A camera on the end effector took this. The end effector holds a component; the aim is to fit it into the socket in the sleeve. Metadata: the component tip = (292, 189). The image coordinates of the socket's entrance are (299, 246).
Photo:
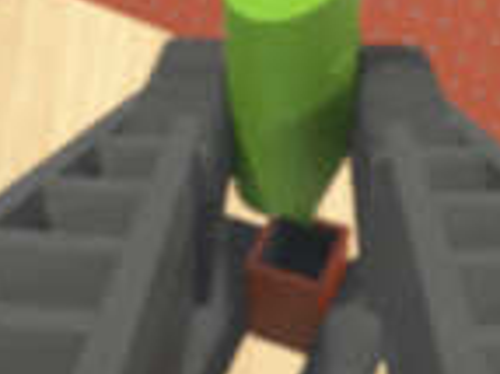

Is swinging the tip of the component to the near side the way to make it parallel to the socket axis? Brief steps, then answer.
If it were straight, the component would be seen about 35° from end-on
It's seen about 38° from end-on
Its rear end leans 38 - 35 = 3° to the far side, so its tip points to the near side
So: no
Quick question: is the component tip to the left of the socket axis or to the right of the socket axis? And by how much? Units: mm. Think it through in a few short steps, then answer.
Tip at (292, 189), socket at (299, 246)
Gap along the axis ≈ 21.8 mm
Pushed straight in, it lands at (290, 265)
Its miss has a component of 8.1 px left
Scale that way ≈ 6.18 px/mm
Offset = 8.1 / 6.18 = 1.3 mm
So: left, 1.3 mm
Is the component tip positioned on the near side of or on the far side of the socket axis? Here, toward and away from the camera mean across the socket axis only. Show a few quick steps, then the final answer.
Tip at (292, 189), socket at (299, 246)
Gap along the axis ≈ 21.8 mm
Pushed straight in, it lands at (290, 265)
Its miss has a component of 19.6 px to the near side
Scale that way ≈ 5.18 px/mm
Offset = 19.6 / 5.18 = 3.8 mm
So: near side
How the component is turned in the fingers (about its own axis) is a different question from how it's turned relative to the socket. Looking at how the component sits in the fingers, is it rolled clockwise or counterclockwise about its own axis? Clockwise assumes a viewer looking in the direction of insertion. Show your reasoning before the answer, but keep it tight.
Across its tip, its midline runs from (262, 178) to (322, 200)
Square in the fingers, that would run from (259, 188) to (325, 190)
So it's rolled about 23° clockwise
So: clockwise
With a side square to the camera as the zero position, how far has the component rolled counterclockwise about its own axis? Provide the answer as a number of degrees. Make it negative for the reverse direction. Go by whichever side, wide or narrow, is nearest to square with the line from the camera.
-25
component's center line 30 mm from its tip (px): (293, 43)
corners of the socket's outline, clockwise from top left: (280, 210), (341, 230), (318, 283), (255, 261)
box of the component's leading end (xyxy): [248, 155, 336, 224]
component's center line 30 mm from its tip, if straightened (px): (296, 51)
